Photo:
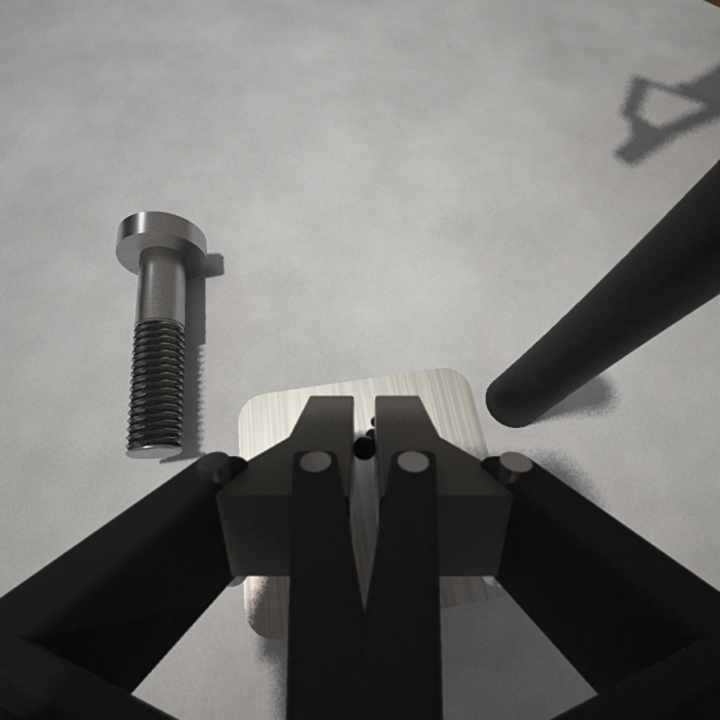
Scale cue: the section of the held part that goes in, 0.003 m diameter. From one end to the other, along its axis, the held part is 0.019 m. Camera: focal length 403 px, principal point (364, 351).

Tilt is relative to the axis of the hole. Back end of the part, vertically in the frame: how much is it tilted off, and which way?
20°, down

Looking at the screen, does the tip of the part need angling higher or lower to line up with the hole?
Lower

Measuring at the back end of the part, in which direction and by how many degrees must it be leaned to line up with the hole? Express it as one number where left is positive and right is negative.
-6°

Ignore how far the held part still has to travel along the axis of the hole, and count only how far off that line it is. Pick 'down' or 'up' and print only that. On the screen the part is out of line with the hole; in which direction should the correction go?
up

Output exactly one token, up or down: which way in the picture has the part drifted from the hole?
down

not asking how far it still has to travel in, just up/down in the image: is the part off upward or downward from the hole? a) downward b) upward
a

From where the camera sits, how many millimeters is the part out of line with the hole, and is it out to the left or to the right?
1.7 mm, to the left

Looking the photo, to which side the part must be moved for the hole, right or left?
Right
